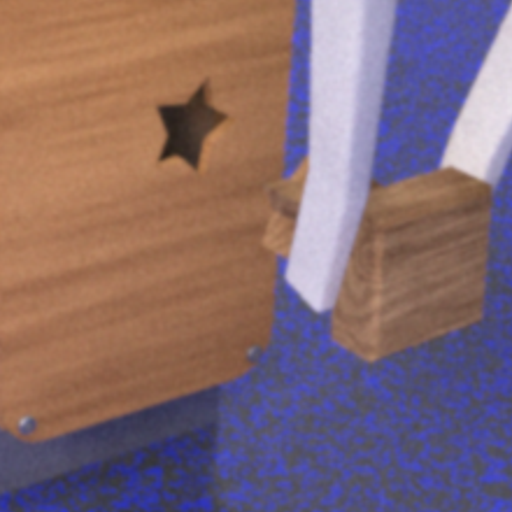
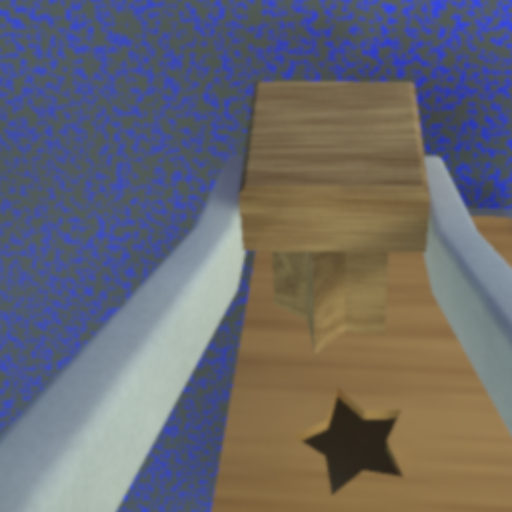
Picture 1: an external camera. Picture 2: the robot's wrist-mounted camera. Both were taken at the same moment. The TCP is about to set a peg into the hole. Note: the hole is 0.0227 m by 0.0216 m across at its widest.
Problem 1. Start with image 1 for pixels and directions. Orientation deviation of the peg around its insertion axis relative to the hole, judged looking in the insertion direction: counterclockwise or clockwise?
counterclockwise

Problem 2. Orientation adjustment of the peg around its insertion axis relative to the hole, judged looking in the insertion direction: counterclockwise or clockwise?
clockwise

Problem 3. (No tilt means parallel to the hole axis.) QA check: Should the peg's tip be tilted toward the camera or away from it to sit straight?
The tip should be tilted 1.7° toward the camera.

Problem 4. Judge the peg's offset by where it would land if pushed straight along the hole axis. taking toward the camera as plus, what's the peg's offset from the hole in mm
-5.8 mm

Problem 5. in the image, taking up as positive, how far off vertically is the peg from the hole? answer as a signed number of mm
-2.9 mm
